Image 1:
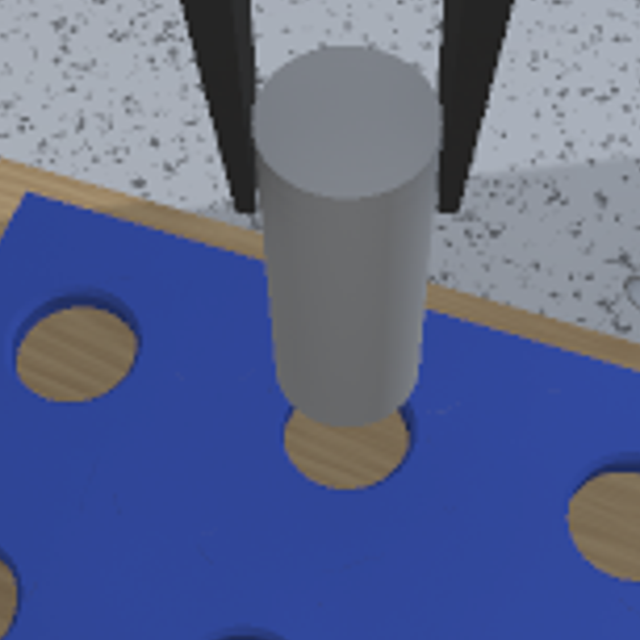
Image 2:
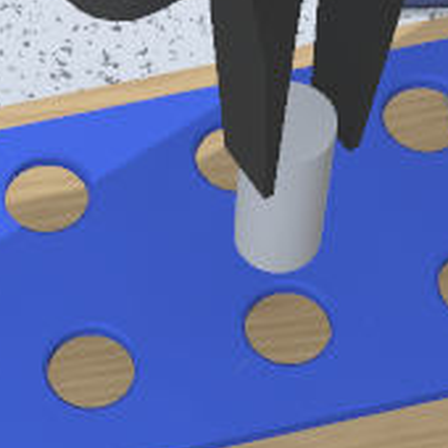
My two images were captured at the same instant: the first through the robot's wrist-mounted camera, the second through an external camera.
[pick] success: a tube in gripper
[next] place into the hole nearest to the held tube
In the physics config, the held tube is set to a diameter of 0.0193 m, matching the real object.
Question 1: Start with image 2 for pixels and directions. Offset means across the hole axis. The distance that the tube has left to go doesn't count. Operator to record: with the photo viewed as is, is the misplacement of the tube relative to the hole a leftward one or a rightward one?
Leftward

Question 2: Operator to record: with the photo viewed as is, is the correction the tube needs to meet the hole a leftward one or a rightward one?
Rightward

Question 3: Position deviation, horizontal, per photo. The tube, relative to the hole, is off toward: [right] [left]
Left

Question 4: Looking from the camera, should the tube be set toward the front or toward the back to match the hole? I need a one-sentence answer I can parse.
It should be set toward the front.

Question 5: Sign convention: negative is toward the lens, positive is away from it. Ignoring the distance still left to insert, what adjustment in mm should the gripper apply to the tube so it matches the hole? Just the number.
-5.5
